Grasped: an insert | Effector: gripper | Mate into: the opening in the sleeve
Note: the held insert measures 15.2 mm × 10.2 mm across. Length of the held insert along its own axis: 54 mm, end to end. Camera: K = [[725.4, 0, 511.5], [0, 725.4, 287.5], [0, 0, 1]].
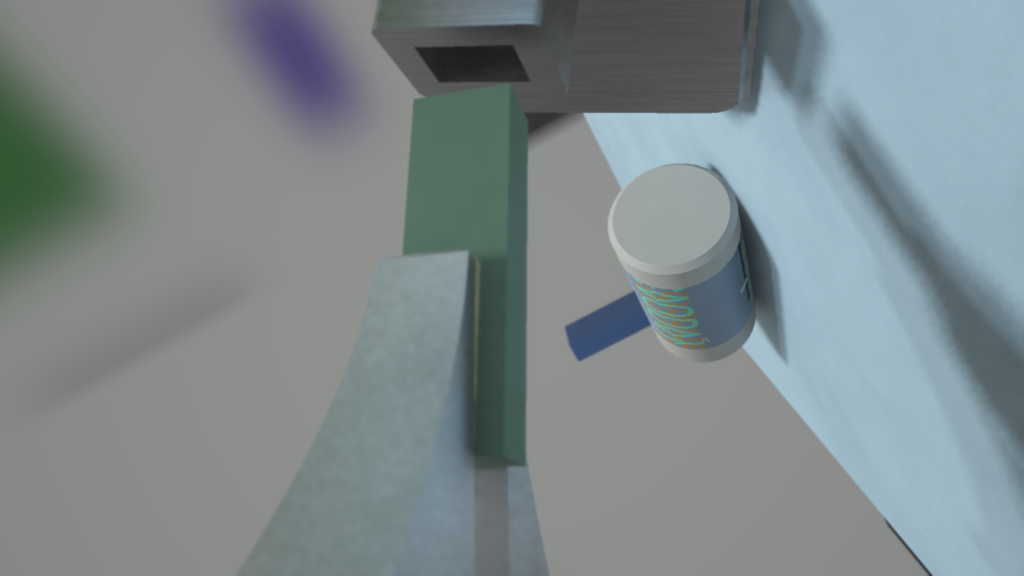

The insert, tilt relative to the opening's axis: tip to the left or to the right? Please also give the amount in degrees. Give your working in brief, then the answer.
Tip at (472, 110)
20 mm back along its center line: (467, 227)
If it were straight, that would be at (452, 233)
The difference has a component of 13.4 px to the right
At about 6.79 px/mm, that's 13.4 / 6.79 = 2.0 mm
Its back end leans asin(2.0 / 20) = 6° that way, so its tip points to the left
Final answer: left, 6°

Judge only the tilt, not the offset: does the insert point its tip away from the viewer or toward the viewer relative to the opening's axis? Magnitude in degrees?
away, 10°

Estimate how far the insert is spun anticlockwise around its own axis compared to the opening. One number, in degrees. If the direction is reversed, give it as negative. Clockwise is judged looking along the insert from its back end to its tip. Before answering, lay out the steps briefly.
Across its tip, its midline runs from (426, 117) to (519, 102)
Matched to the opening, that would run from (426, 117) to (519, 103)
So it's rolled about 2° anticlockwise
Final answer: 2

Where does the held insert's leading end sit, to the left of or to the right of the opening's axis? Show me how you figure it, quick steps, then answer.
Tip at (472, 110), opening at (473, 64)
Gap along the axis ≈ 7.8 mm
Pushed straight in, it lands at (479, 64)
Its miss has a component of 5.5 px to the right
Scale that way ≈ 6.37 px/mm
Offset = 5.5 / 6.37 = 0.9 mm
Final answer: right

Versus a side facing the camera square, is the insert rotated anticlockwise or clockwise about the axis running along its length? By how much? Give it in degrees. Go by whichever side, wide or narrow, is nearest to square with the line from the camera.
anticlockwise, 20°
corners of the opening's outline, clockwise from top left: (413, 47), (513, 44), (530, 81), (439, 82)
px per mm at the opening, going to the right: 6.4
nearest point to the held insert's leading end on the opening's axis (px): (466, 110)
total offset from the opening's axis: 1.0 mm
